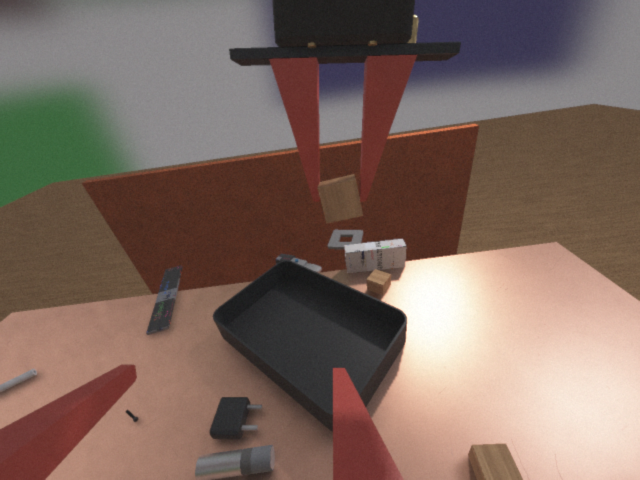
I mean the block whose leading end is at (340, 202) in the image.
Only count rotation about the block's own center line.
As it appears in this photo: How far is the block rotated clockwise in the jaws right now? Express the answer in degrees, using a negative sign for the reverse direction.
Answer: -13
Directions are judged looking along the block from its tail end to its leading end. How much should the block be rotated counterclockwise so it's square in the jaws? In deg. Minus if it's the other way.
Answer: 13
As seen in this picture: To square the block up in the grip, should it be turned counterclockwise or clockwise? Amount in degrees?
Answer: clockwise, 13°
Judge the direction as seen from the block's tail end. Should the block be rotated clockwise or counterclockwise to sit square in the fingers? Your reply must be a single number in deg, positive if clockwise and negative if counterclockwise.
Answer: -13
